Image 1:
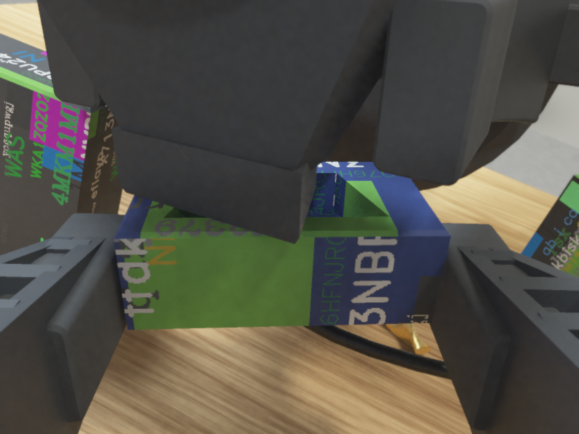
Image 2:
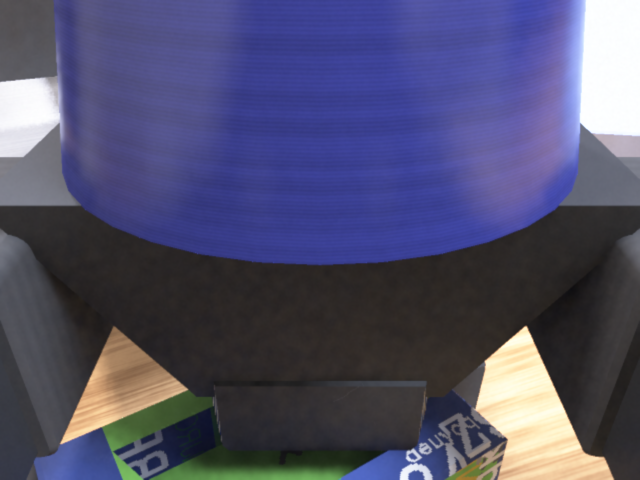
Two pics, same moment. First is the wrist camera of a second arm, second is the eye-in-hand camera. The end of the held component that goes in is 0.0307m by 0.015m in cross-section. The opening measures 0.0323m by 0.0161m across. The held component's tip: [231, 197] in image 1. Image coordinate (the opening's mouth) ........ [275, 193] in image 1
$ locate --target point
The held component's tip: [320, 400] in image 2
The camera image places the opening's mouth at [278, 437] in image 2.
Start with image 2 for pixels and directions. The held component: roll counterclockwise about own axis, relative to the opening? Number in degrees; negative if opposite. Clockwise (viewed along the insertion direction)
-33

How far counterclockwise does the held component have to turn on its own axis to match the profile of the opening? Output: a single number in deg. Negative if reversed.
33

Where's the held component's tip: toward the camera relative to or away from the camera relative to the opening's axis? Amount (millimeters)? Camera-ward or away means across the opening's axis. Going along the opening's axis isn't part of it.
5.0 mm away

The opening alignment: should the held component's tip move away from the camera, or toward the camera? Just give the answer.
toward

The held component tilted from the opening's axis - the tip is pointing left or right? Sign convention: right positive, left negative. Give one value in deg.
0
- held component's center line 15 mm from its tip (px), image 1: [229, 99]
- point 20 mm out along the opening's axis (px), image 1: [278, 61]
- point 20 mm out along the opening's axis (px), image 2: [269, 294]
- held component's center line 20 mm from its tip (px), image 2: [320, 261]
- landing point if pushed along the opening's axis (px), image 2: [320, 401]
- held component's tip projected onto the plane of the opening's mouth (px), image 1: [231, 198]
